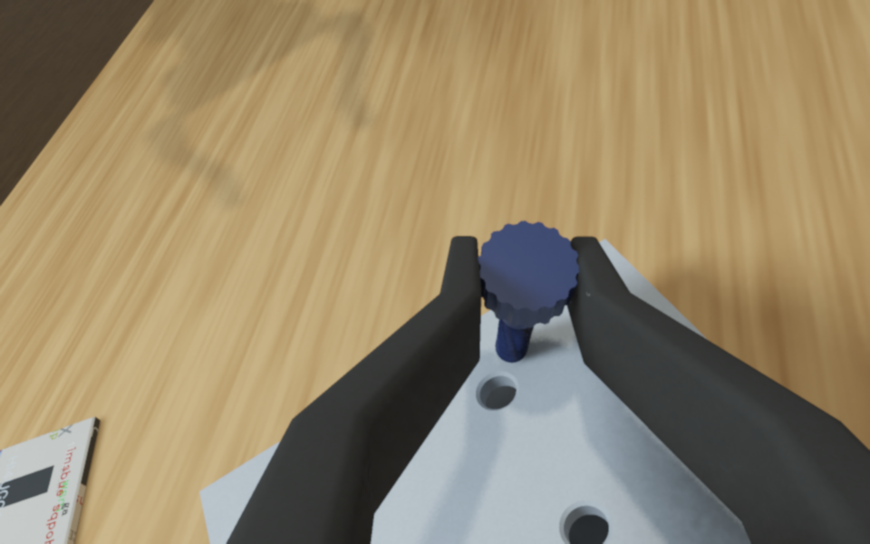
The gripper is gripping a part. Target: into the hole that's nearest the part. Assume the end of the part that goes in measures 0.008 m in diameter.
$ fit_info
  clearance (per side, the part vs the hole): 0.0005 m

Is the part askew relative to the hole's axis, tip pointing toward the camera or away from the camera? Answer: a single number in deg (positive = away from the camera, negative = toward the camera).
+20.2

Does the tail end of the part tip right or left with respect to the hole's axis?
Right

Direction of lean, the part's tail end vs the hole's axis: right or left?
Right

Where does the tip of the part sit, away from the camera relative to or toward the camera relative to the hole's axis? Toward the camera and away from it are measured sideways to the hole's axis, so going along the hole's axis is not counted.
Away

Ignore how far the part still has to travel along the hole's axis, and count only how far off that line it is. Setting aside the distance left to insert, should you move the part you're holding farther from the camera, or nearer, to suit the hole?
Nearer

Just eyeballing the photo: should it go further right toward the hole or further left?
It should go further left.
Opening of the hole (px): [497, 390]
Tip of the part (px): [511, 348]
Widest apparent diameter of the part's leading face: 32 px
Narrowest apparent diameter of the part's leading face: 29 px
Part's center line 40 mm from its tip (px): [526, 272]
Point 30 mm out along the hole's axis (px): [455, 317]
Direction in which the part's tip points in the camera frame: [0.02, 0.46, 0.89]
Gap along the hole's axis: 1.6 mm
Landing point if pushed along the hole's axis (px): [512, 351]
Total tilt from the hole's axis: 23.7°
